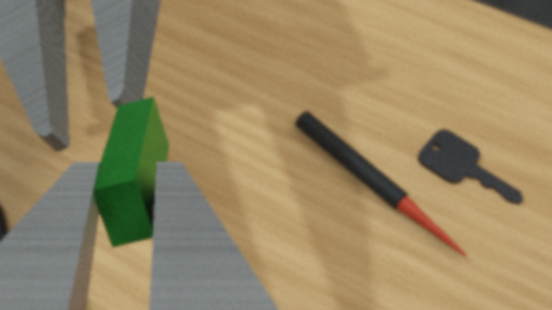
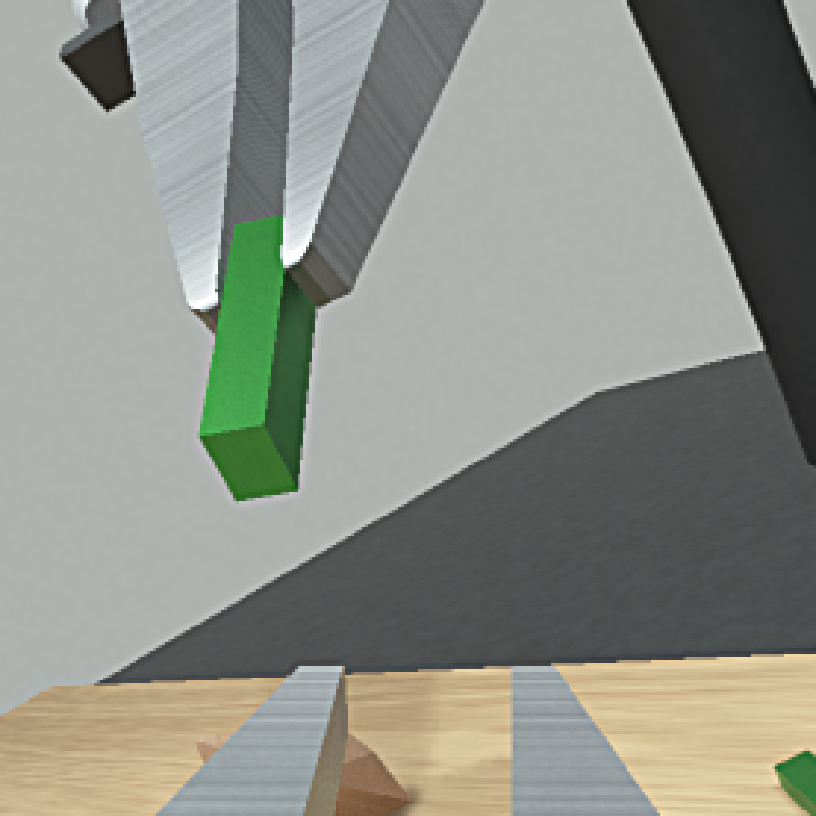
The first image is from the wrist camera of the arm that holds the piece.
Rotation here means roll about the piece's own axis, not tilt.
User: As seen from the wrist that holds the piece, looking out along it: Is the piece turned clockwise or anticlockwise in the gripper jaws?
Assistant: Anticlockwise
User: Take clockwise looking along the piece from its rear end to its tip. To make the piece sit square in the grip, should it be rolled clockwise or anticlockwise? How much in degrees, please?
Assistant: Clockwise, 17 deg
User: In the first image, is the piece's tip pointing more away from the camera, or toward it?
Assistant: Away
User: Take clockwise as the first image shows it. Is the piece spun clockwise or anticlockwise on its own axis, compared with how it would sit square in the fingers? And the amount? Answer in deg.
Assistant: Anticlockwise, 17 deg
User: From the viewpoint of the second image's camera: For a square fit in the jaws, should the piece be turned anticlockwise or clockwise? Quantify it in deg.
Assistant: Anticlockwise, 17 deg
